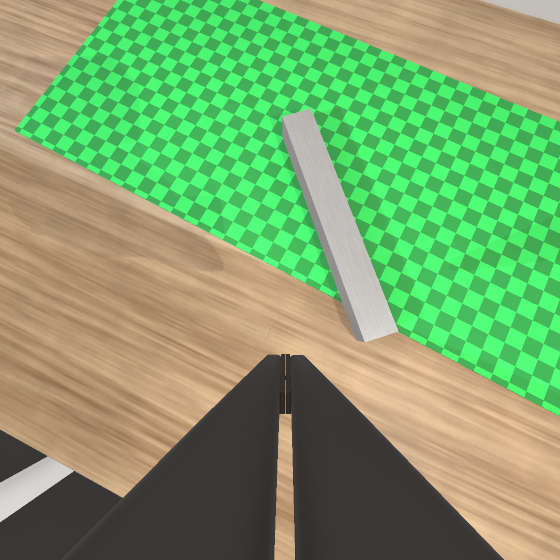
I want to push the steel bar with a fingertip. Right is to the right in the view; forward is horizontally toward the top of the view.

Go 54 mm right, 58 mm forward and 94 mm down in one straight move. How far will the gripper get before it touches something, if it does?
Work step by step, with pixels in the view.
Path of the gripper's tip: [285, 362] to [349, 274]
Height above the table: 100 mm to 6 mm
After 99 mm, a finger hits the steel bar at [345, 289].
Answer: About 99 mm
